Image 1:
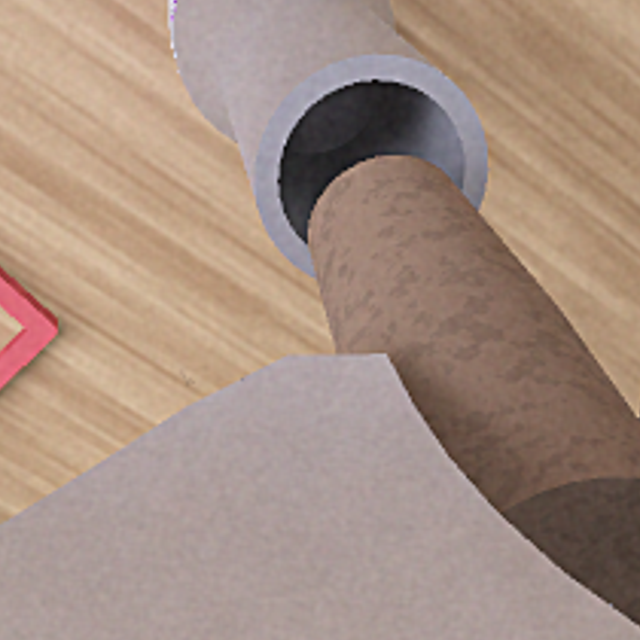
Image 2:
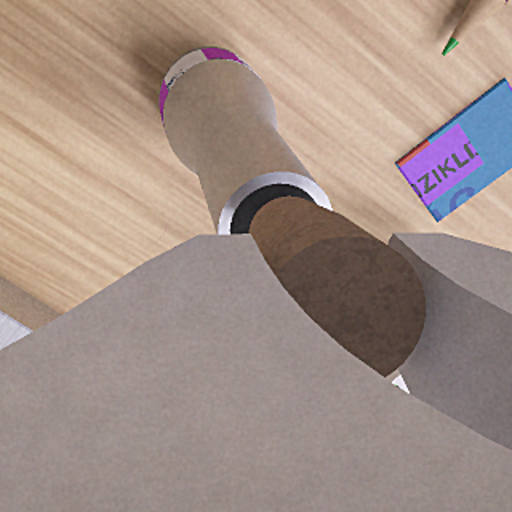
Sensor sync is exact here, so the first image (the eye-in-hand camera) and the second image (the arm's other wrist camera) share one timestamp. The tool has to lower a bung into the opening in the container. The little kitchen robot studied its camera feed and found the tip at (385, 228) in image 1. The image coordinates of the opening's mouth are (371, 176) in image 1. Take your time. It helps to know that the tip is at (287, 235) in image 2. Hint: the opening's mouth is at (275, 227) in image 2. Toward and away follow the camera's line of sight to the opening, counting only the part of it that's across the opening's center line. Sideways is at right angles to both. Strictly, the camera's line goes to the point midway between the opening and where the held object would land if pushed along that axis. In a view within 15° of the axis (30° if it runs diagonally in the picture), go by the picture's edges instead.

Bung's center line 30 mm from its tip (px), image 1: (505, 462)
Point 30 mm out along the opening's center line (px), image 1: (447, 295)
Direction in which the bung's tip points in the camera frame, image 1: [-0.16, -0.63, 0.76]
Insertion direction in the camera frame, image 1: [-0.07, -0.46, 0.88]
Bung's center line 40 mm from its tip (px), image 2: (340, 311)
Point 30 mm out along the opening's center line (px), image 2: (321, 315)
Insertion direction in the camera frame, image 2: [-0.07, -0.48, 0.87]
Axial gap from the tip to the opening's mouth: 8 mm
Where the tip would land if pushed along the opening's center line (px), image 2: (277, 216)
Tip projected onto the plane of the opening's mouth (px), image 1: (368, 200)

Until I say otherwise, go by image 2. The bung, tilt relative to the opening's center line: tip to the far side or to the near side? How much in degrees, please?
Far side, 13.3 degrees

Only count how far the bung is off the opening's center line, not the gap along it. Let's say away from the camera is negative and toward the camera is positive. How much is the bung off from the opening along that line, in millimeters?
+2 mm

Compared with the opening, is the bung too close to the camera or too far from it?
Too close

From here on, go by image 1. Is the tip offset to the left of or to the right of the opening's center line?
Left

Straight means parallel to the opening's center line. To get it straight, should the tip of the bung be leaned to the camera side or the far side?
Lean it 13.2° to the far side.

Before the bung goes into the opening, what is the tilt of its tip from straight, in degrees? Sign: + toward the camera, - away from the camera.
+13.2°
